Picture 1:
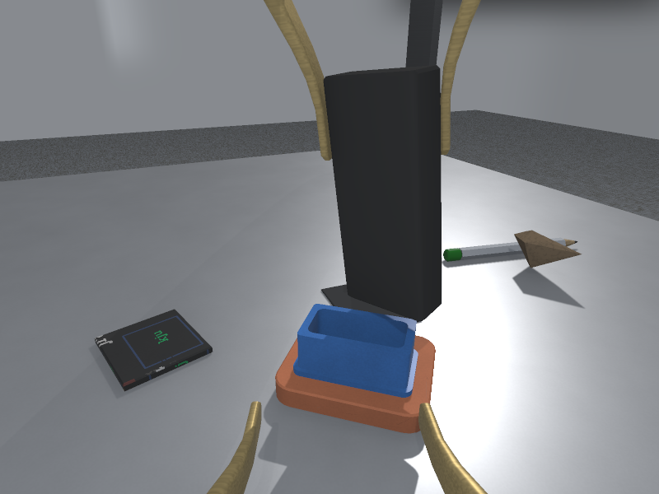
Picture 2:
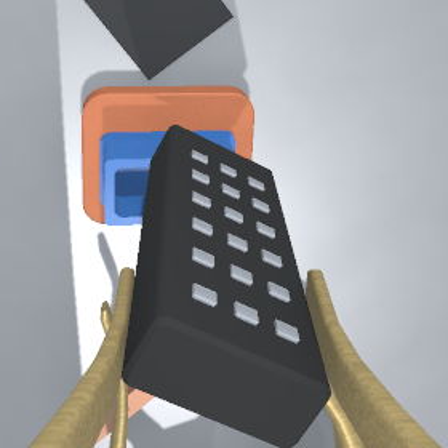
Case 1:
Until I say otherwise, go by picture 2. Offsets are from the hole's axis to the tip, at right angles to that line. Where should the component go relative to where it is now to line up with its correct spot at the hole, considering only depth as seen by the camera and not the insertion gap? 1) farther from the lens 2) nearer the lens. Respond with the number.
1
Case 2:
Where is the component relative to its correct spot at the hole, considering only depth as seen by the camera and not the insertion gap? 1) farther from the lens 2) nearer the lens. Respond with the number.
2
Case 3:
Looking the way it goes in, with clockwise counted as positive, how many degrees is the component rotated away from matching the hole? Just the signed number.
+26
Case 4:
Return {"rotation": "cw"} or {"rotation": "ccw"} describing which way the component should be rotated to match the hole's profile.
{"rotation": "ccw"}
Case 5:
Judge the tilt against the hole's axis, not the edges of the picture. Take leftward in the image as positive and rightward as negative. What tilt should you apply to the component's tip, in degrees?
7°
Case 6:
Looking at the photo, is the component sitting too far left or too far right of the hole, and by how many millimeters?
Too far right, 14.4 mm
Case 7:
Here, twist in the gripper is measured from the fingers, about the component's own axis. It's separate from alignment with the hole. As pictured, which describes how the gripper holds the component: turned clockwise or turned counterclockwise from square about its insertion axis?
It's held turned clockwise from square.
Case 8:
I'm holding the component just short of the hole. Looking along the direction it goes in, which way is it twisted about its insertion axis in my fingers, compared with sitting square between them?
Clockwise
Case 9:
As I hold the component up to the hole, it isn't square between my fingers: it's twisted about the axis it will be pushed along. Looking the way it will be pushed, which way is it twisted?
Clockwise
